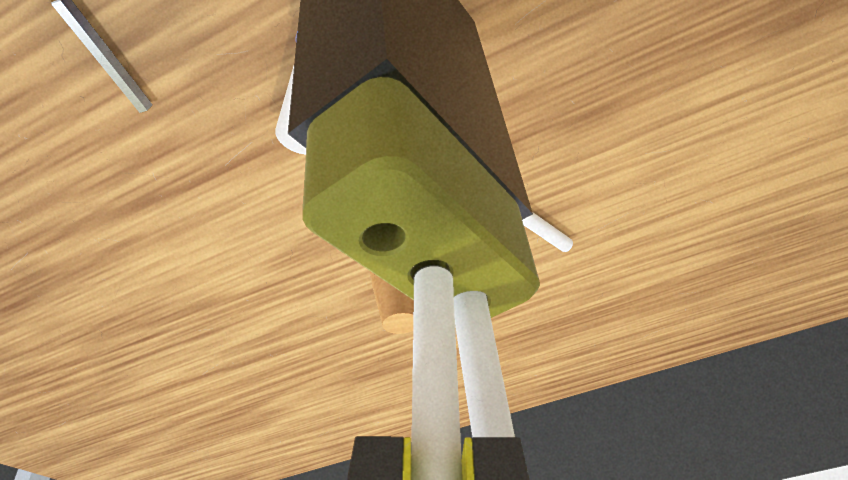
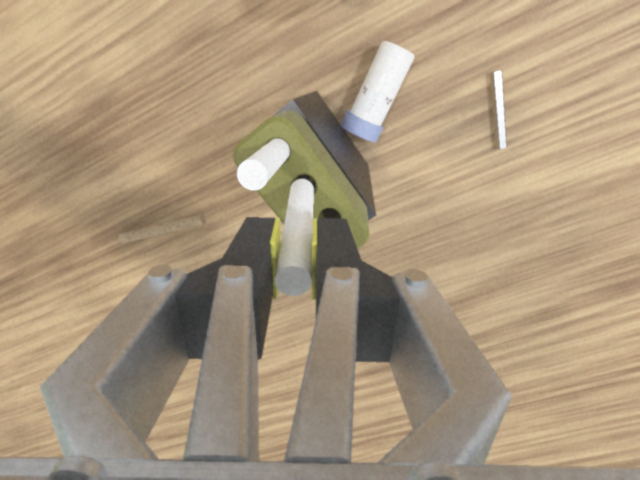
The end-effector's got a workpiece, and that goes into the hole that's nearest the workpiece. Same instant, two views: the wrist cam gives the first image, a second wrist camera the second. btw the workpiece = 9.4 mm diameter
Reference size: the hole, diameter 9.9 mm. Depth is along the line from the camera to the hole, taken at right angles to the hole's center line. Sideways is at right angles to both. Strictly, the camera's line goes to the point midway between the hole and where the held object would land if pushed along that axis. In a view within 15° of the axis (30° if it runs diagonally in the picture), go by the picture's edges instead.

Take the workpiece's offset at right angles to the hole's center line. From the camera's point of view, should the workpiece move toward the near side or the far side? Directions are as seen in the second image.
Toward the near side.
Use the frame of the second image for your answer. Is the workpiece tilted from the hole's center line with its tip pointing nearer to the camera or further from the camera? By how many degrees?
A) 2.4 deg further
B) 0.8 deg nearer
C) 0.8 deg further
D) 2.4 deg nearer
D
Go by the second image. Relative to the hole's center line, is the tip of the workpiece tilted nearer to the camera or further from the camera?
Nearer
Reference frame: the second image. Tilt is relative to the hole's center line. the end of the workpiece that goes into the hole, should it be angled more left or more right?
right
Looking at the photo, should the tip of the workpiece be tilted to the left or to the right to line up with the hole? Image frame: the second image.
To the right.
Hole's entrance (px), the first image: (430, 274)
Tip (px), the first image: (433, 279)
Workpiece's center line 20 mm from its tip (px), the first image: (434, 348)
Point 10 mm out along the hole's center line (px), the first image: (434, 308)
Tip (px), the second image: (302, 189)
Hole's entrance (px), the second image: (304, 186)
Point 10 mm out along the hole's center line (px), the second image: (300, 193)
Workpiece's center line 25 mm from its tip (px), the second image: (299, 216)
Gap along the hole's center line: 2.3 mm
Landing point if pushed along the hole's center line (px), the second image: (302, 188)
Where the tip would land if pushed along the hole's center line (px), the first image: (432, 272)
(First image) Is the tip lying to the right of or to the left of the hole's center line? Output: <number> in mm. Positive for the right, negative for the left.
0.6
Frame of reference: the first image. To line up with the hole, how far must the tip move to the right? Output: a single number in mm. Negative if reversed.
-0.6
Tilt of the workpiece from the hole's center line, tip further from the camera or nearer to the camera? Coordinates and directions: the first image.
Further
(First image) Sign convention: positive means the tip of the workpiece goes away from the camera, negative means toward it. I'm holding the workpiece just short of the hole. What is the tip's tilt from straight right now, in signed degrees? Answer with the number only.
5.7
